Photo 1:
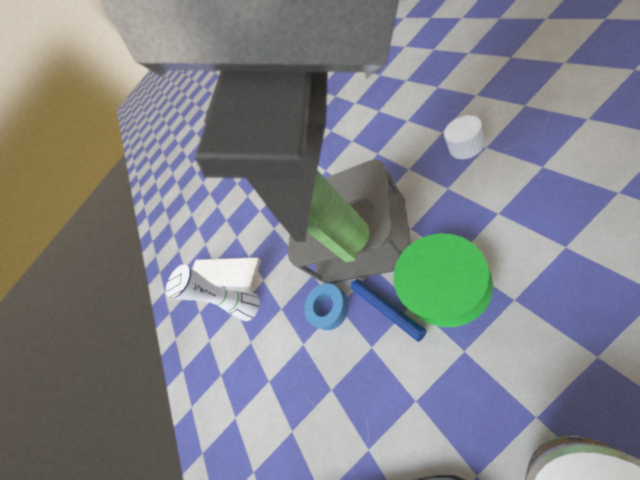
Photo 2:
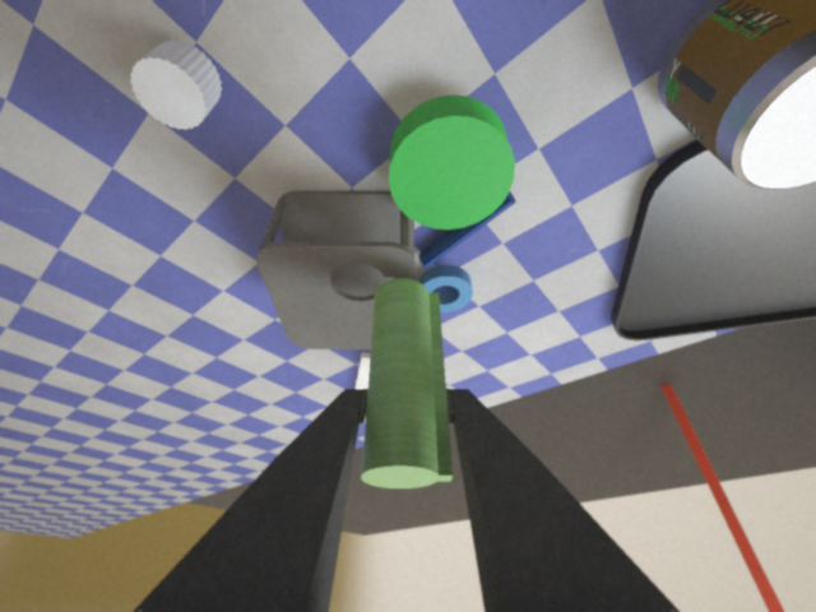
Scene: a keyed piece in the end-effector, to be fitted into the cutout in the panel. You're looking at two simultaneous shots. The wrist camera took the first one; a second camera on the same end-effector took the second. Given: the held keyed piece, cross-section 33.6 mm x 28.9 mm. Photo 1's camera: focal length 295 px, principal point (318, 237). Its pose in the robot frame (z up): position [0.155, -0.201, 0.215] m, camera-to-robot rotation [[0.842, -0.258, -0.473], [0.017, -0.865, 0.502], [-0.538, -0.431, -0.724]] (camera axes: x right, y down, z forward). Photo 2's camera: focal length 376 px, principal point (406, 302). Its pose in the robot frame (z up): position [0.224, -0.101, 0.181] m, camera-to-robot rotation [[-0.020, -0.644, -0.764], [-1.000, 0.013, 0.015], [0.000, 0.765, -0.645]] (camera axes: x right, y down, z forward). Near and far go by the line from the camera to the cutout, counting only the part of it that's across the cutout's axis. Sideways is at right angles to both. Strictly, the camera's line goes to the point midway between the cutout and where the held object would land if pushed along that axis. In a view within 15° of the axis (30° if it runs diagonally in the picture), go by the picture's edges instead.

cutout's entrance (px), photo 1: (356, 215)
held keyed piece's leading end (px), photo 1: (350, 236)
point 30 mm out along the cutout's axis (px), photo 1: (337, 194)
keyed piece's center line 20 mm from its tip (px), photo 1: (336, 223)
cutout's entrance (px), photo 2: (358, 283)
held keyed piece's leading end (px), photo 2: (402, 297)
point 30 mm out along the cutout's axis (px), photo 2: (353, 328)
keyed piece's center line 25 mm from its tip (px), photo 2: (401, 337)
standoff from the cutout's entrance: 9.9 mm
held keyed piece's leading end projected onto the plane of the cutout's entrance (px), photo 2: (402, 283)
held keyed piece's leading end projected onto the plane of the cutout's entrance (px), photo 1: (356, 242)
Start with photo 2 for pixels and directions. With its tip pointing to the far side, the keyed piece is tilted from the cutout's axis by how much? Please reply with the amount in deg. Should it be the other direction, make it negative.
0
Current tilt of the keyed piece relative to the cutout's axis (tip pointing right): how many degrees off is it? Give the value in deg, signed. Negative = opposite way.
0
